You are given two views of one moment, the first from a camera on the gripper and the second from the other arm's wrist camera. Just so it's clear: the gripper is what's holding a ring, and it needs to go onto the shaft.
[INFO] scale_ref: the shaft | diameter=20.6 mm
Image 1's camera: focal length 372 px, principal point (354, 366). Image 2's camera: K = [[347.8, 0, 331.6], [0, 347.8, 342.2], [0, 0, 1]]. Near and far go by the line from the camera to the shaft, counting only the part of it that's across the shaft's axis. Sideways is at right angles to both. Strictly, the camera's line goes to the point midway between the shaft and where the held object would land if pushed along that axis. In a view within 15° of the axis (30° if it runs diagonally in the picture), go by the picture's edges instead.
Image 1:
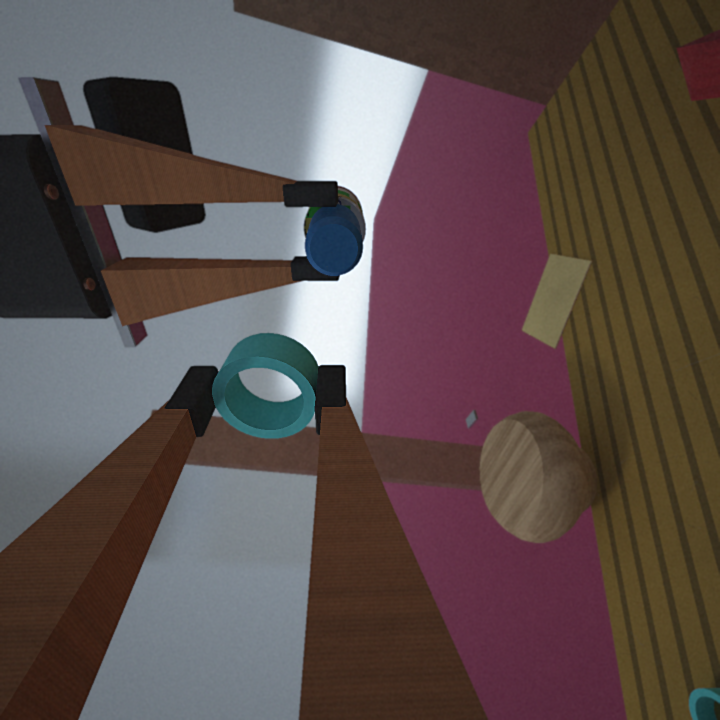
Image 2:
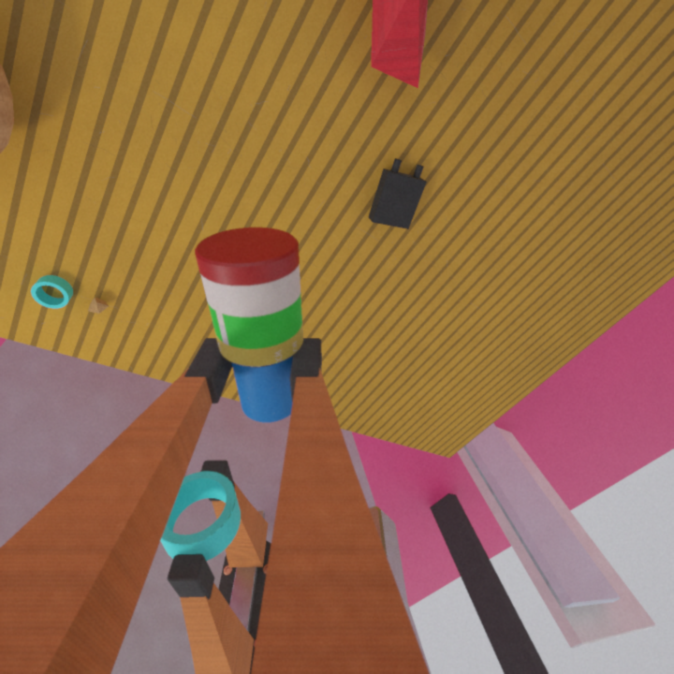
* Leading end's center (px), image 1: (274, 373)
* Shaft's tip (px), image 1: (334, 249)
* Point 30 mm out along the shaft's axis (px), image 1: (332, 278)
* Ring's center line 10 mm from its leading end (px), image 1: (267, 393)
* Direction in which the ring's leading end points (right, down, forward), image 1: [0.02, -0.54, 0.84]
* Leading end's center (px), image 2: (195, 504)
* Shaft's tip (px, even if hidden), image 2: (271, 403)
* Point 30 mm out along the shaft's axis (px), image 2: (279, 454)
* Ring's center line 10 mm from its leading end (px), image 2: (201, 519)
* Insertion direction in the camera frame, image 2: [0.00, -0.80, -0.60]
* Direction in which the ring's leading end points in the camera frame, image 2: [0.00, -0.83, -0.56]
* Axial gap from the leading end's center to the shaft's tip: 33.1 mm
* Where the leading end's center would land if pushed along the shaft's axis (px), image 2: (170, 449)
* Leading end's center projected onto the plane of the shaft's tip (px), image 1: (286, 325)

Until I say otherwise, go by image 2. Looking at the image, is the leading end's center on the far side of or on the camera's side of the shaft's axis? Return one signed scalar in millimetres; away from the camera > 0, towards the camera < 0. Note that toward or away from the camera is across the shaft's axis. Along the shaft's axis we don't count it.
-5.2

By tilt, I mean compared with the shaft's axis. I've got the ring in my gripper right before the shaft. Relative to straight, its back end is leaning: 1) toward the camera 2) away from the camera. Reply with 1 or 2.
1

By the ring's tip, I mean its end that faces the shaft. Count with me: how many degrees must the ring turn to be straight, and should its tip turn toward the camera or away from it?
2 degrees, toward the camera.

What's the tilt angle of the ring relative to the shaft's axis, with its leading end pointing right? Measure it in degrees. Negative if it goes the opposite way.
1

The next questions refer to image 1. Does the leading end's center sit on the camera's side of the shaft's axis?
No
